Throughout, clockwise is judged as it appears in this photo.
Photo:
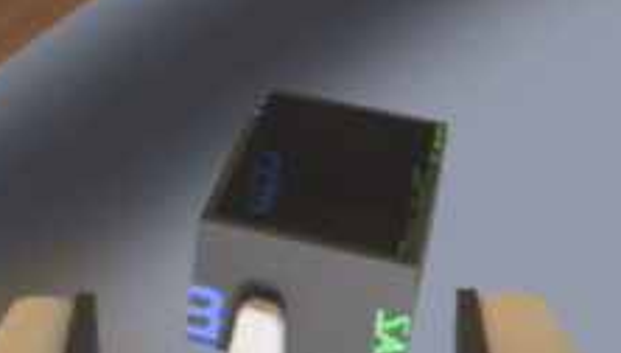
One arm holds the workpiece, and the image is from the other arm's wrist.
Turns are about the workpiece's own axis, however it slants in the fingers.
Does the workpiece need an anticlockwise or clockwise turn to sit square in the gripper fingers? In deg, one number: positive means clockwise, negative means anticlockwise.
9.2

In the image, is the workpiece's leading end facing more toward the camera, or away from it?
Toward
